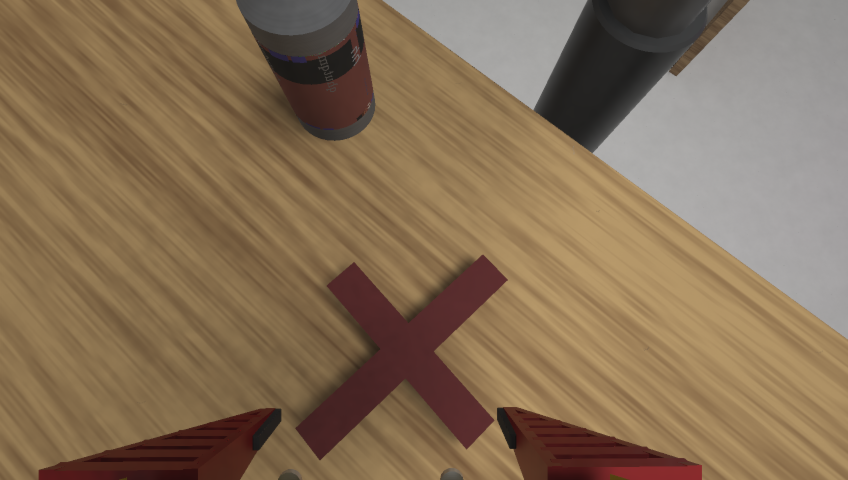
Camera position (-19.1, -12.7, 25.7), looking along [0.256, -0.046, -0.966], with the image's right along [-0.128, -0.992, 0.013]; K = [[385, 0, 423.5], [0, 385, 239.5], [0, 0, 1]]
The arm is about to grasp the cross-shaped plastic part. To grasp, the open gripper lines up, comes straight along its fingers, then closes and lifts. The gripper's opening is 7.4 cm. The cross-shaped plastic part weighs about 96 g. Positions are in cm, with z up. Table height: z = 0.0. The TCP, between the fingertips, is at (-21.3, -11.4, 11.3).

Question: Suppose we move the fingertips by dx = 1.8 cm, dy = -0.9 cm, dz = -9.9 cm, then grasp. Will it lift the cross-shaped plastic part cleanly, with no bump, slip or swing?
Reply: Yes

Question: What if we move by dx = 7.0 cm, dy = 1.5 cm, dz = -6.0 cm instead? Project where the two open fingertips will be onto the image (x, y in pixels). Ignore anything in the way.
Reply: (286, 259) and (424, 259)

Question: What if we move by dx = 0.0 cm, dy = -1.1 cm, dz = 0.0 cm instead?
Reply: (313, 410) and (527, 409)

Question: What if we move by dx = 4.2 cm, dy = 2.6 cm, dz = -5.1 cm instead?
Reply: (260, 313) and (409, 312)

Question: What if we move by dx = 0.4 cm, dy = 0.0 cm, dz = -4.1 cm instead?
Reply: (313, 387) and (477, 387)

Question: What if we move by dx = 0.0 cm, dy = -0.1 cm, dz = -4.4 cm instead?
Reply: (318, 396) and (480, 395)

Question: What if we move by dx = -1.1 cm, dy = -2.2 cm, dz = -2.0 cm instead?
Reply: (356, 427) and (545, 426)

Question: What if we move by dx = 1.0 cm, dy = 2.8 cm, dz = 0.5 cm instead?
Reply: (191, 397) and (413, 396)
